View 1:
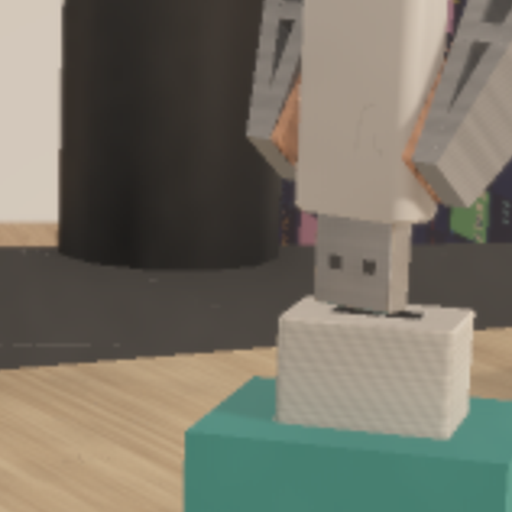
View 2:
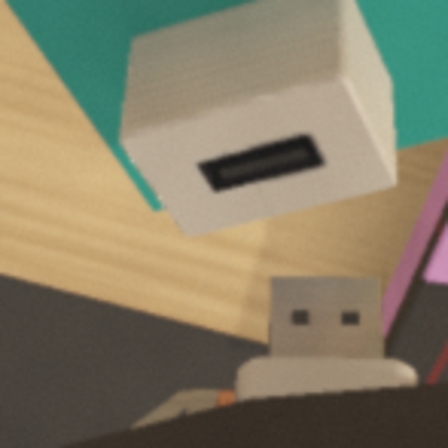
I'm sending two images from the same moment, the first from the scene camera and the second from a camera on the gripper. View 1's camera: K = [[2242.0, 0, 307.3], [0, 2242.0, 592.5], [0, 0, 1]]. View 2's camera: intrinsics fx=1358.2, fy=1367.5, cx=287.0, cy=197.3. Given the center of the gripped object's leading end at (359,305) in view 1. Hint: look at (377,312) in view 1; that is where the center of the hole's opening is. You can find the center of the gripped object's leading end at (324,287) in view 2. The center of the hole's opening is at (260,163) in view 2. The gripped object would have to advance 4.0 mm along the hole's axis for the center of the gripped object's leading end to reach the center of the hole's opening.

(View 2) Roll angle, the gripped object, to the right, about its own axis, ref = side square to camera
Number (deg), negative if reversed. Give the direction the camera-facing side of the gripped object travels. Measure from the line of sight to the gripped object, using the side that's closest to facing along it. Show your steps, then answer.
Across its tip, its midline runs from (269,286) to (379,288)
Square to the camera, that would run from (269,288) to (379,287)
So it's rolled about 2° to the right
Answer: 2
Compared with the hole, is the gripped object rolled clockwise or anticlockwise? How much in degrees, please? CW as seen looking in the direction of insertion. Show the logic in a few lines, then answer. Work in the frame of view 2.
Across its tip, its midline runs from (269,286) to (379,288)
Matched to the hole, that would run from (273,299) to (376,275)
So it's rolled about 22° clockwise
Answer: Clockwise, 22°
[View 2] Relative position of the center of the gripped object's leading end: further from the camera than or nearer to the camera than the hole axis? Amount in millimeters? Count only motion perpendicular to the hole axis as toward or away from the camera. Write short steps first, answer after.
View 2: tip at (324,287), hole at (260,163)
View 1: tip at (359,305), hole at (377,312)
Let g be the gap along the axis, d the offset away from view 2's camera, and s the offset to the right in view 2
s ≈ 6.9 mm
In view 2 it looks 13.3 mm out along the axis: 0.74 g + 0.68 d - 0.02 s = 13.3
In view 1 it looks 0.8 mm out along the axis: 0.98 g - 0.16 d - 0.1 s = 0.8
Solving: g = 4.0 mm, d = 15.4 mm
Answer: Further, 15.4 mm
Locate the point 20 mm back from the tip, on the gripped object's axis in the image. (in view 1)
(367,151)
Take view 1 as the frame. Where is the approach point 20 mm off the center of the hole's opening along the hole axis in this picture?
(385,167)
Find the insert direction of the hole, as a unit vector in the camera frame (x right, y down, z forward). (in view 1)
[-0.04, 0.95, 0.31]
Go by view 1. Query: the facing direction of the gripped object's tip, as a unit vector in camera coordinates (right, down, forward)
[-0.04, 0.95, 0.31]
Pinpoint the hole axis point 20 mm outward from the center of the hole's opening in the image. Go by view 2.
(255,322)
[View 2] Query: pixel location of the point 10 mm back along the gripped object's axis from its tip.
(325,364)
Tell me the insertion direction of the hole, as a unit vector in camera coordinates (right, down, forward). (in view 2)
[0.01, -0.75, 0.66]
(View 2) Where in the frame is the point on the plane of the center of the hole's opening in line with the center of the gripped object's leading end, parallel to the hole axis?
(324,258)
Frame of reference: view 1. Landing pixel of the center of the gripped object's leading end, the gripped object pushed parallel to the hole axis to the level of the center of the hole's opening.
(358,336)
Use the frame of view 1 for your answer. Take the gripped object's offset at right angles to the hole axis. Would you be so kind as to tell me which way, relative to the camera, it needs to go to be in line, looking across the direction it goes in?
Away from the camera
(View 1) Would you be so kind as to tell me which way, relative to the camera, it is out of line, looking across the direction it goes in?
Toward the camera
